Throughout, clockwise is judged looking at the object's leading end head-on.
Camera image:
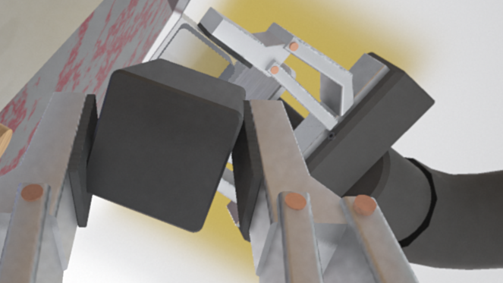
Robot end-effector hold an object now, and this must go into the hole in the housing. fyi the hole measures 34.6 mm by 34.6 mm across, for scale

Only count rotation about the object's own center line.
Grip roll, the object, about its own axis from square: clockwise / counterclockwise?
Counterclockwise
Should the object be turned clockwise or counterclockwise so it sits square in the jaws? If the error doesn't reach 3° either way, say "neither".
Clockwise
